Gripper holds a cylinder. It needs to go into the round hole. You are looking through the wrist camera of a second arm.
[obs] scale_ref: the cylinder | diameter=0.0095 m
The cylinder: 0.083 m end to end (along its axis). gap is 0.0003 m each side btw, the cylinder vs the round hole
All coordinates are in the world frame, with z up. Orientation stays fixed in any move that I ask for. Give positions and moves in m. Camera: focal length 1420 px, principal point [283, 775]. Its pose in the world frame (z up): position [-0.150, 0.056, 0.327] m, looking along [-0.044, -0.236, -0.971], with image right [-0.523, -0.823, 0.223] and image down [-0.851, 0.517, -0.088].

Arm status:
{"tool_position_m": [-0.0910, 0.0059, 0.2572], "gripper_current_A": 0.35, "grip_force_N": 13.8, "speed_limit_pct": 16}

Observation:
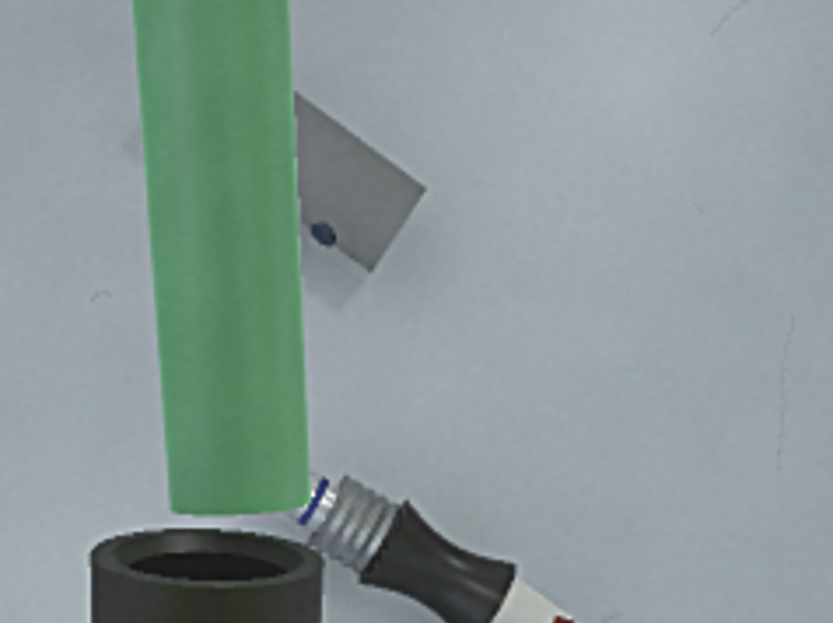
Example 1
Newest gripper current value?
0.35 A

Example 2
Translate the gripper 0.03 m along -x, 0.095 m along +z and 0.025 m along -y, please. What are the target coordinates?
[-0.1210, -0.0191, 0.3522]

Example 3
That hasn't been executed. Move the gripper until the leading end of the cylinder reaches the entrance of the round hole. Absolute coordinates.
[-0.0934, 0.0110, 0.2622]
